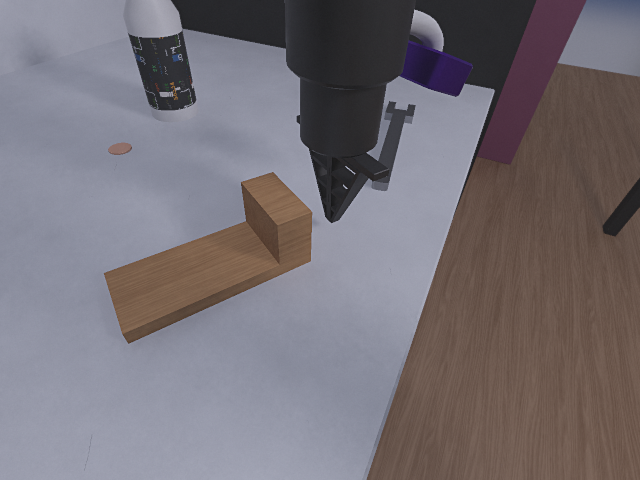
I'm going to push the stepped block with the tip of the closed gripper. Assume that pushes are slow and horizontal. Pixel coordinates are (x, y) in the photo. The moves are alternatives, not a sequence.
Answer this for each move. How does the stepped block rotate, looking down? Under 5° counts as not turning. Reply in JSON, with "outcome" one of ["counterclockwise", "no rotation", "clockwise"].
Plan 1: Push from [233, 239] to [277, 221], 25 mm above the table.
{"outcome": "no rotation"}
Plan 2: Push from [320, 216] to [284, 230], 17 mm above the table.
{"outcome": "no rotation"}
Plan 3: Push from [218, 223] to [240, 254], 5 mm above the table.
{"outcome": "no rotation"}
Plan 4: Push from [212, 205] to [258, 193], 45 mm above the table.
{"outcome": "clockwise"}
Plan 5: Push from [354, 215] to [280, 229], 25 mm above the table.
{"outcome": "no rotation"}
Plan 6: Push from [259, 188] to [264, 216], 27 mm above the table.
{"outcome": "clockwise"}
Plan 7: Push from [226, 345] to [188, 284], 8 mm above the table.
{"outcome": "clockwise"}
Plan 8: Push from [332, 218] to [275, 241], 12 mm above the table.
{"outcome": "no rotation"}
